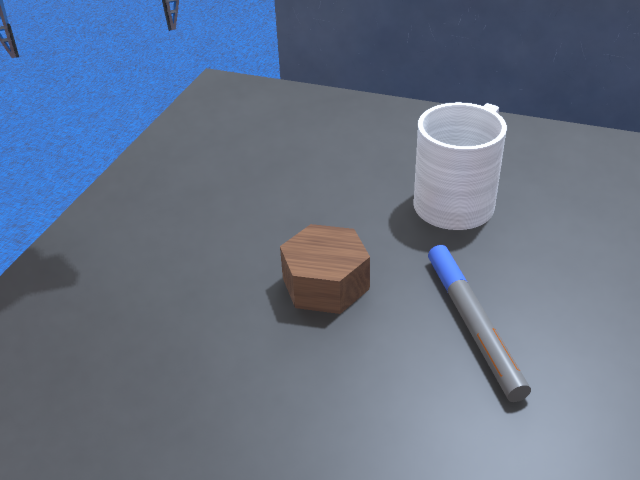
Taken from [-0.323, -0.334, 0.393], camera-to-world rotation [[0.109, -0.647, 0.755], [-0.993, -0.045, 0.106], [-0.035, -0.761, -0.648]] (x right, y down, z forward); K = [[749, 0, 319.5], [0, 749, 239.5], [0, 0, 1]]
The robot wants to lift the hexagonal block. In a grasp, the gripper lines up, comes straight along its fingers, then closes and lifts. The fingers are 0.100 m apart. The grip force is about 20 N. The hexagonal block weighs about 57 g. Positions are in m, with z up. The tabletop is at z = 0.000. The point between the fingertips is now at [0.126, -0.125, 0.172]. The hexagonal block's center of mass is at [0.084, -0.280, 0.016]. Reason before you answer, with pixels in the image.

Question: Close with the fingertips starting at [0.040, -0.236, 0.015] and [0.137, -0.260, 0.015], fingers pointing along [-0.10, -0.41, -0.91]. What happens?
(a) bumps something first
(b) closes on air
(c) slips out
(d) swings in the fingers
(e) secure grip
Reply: Open fingertips: [255, 308] and [306, 222]
Their height above the table: 0.015 m
Way in: clear.
The fingers overlap it by 0.013 m from their tips.
They meet a corner or a slope.
That's too steep for friction to hold.
Answer: c
